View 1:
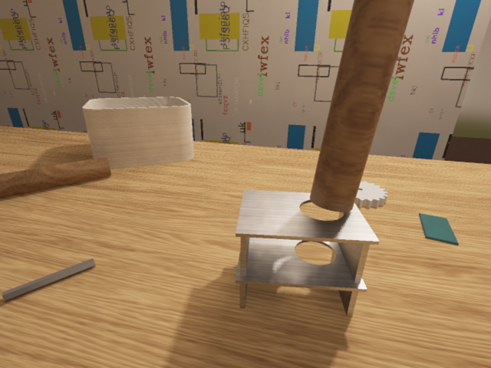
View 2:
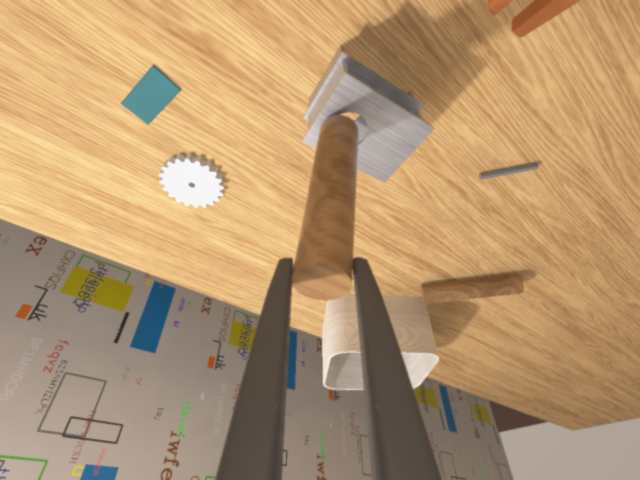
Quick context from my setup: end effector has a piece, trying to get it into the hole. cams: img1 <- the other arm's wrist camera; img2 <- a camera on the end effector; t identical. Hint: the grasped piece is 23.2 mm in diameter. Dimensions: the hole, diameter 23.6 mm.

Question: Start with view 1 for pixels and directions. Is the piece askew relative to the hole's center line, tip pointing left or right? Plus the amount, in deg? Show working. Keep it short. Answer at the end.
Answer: Tip at (330, 202)
50 mm back along its center line: (355, 108)
If it were straight, that would be at (346, 107)
The difference has a component of 9.3 px right
At about 2.24 px/mm, that's 9.3 / 2.24 = 4.2 mm
Its back end leans asin(4.2 / 50) = 5° that way, so its tip points left
Final answer: Left, 5°
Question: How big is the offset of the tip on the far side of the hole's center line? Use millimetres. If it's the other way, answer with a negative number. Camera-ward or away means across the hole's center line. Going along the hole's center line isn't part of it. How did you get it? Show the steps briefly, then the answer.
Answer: View 1: tip at (330, 202), hole at (321, 209)
View 2: tip at (338, 133), hole at (348, 131)
Let g be the gap along the axis, d the offset away from view 1's camera, and s the offset to the right in view 1
s ≈ 4.3 mm
In view 1 it looks 4.6 mm out along the axis: 0.89 g + 0.46 d - 0.01 s = 4.6
In view 2 it looks -5.6 mm across the axis (right is positive): -0.82 d - 0.57 s = -5.6
Solving: g = 3.2 mm, d = 3.8 mm
Final answer: +3.8
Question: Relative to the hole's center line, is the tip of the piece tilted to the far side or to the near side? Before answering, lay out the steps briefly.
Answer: If it were straight, the piece would be seen about 64° from end-on
It's seen about 68° from end-on
Its back end leans 68 - 64 = 4° to the far side, so its tip points to the near side
Final answer: Near side
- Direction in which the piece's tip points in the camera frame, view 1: [-0.12, 0.92, 0.36]
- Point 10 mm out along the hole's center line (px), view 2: (349, 140)
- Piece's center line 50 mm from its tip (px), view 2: (332, 186)
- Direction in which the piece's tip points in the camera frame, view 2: [0.10, -0.73, 0.67]
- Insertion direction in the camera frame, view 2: [-0.01, -0.75, 0.67]
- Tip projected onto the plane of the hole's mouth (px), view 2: (338, 130)
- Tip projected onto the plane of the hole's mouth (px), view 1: (329, 207)
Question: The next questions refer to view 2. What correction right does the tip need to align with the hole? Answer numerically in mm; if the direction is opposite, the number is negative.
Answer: +5.6
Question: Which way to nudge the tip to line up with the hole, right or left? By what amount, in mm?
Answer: Right, 5.6 mm
